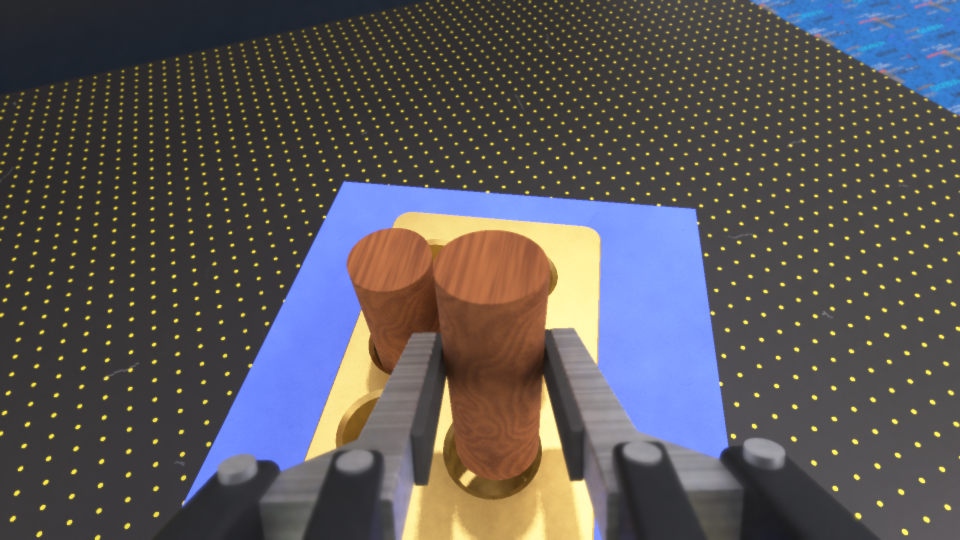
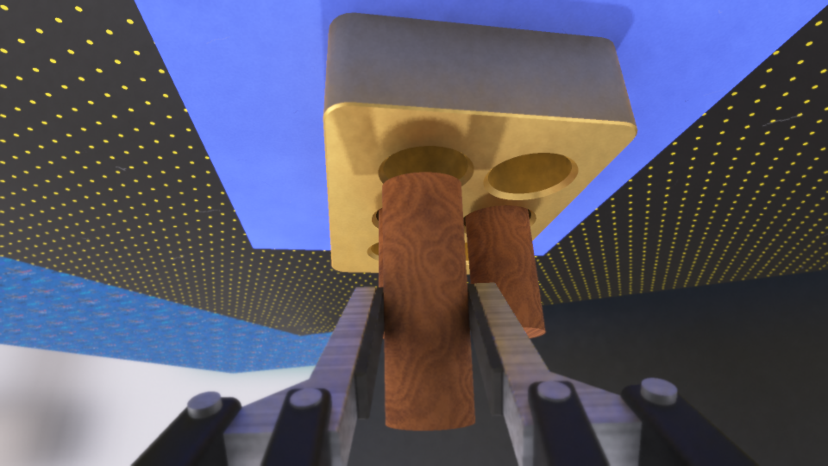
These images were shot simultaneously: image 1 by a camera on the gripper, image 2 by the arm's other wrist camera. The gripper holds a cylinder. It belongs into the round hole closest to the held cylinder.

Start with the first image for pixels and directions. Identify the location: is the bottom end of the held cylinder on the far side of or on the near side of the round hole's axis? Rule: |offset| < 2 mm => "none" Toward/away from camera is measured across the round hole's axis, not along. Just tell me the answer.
none
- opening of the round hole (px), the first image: [492, 447]

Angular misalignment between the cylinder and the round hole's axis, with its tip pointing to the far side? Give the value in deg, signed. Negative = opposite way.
-9.5

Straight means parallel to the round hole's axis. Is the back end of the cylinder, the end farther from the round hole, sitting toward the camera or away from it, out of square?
Away from it
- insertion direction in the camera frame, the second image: [-0.03, -0.92, 0.40]
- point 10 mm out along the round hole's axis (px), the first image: [491, 432]
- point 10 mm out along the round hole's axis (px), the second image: [427, 205]
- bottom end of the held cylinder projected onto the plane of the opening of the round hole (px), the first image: [497, 446]
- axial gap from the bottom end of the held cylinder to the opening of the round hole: 4 mm
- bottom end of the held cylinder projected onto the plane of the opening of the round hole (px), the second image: [421, 174]
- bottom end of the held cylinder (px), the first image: [497, 440]
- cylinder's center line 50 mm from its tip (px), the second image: [428, 377]
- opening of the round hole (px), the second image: [426, 173]
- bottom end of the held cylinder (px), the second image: [421, 186]

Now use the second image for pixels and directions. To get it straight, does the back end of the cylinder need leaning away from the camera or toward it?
Toward the camera

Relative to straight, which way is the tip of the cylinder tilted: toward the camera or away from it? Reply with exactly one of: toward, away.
toward
